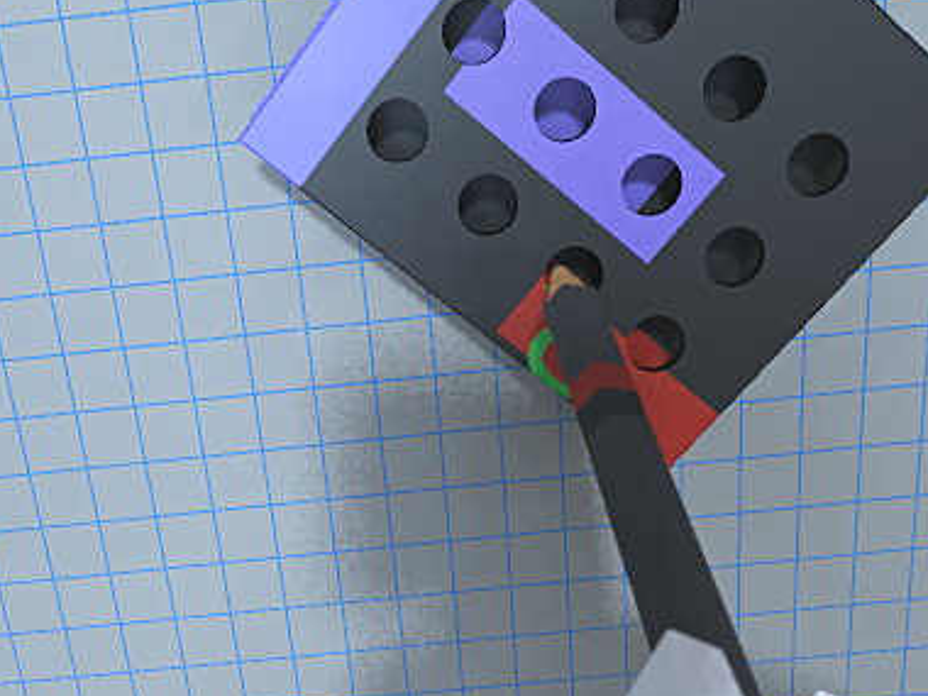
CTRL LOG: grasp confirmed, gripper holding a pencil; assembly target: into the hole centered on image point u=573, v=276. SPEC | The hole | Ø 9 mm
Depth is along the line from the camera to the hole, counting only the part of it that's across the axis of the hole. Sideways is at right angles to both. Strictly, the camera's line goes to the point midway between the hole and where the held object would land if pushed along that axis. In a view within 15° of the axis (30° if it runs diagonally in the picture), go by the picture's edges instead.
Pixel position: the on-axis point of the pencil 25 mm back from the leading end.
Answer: x=581, y=335
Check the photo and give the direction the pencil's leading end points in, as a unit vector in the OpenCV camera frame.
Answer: [-0.02, -0.56, 0.83]
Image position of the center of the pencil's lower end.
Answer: x=556, y=263
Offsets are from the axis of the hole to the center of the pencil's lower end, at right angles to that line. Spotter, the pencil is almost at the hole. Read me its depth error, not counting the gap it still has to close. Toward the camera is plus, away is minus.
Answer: +6.2 mm
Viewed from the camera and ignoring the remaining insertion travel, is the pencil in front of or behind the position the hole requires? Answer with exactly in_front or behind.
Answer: in_front
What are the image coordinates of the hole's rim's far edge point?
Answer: x=587, y=301
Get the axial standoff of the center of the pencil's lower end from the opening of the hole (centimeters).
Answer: 1.15 cm
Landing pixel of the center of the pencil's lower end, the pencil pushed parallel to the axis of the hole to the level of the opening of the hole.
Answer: x=546, y=245
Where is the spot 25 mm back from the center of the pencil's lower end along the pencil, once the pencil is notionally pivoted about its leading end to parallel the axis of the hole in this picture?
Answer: x=580, y=310
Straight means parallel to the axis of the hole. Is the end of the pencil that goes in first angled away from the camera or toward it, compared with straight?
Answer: toward
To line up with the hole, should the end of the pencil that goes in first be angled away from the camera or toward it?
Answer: away
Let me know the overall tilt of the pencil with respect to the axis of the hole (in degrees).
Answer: 7.7°
